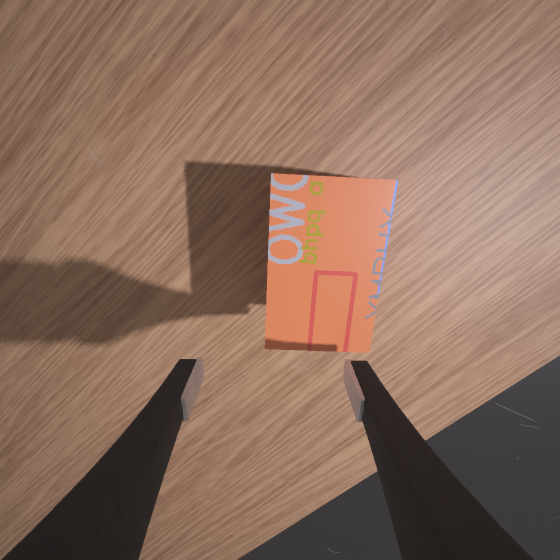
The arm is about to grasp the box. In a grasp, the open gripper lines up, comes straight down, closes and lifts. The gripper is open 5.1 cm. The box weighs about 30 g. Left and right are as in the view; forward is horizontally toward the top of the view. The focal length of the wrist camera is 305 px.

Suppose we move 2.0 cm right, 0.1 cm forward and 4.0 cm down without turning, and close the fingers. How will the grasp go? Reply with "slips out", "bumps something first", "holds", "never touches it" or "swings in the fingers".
holds
